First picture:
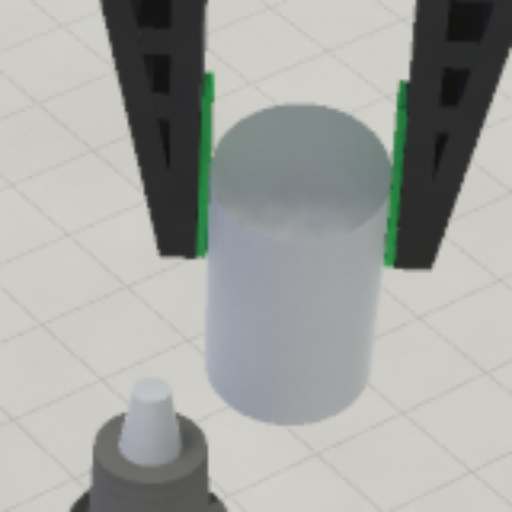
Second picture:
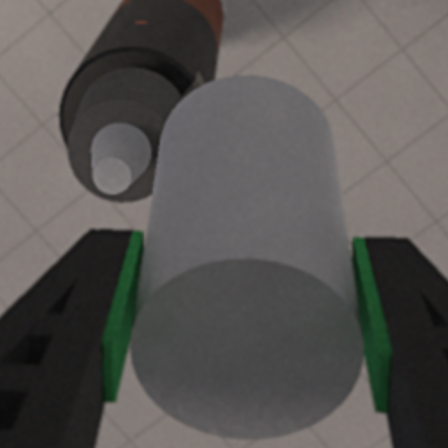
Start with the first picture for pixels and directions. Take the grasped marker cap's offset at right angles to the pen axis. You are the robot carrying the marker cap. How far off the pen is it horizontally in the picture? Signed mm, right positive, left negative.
+16.2 mm

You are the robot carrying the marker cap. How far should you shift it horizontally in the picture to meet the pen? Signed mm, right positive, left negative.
-16.2 mm

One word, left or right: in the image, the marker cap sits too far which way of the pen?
right

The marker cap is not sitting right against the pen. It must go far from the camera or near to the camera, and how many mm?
Near to the camera, by 3.6 mm.

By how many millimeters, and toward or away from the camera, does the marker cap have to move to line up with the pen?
3.6 mm toward the camera.

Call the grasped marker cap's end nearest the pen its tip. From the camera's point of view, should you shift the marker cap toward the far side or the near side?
The near side

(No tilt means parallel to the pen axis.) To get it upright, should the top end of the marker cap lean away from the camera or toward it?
away
